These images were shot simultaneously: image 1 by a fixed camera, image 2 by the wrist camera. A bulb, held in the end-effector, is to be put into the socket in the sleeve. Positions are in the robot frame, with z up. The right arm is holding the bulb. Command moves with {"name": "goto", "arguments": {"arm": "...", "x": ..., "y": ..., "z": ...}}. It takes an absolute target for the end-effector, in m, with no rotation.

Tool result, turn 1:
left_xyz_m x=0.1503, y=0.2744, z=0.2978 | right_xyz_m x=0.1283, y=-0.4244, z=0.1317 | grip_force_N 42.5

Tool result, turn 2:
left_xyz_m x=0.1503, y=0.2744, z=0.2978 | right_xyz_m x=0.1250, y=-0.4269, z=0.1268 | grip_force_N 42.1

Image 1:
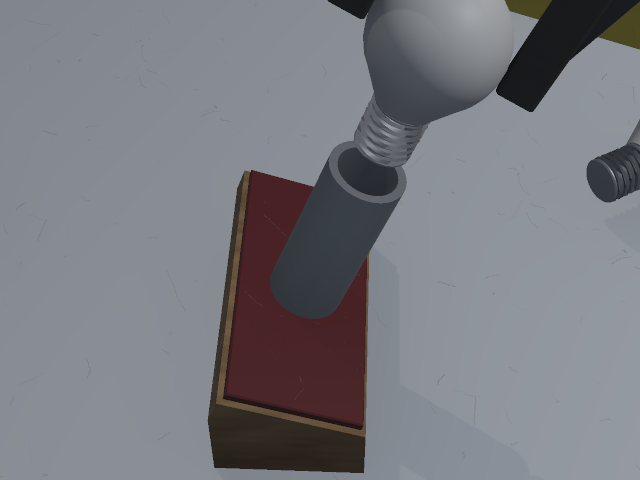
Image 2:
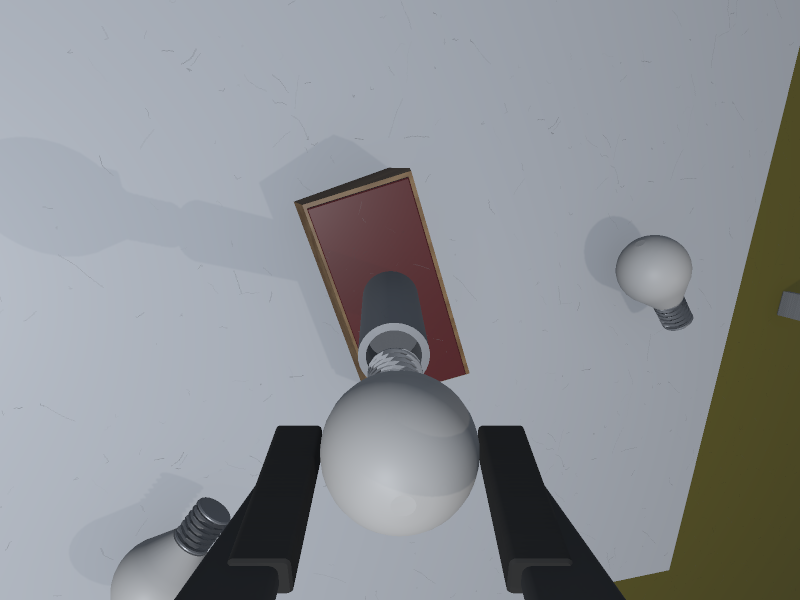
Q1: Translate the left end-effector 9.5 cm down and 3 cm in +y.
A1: {"name": "goto", "arguments": {"arm": "left", "x": 0.1503, "y": 0.3044, "z": 0.2028}}

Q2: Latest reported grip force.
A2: 42.1 N
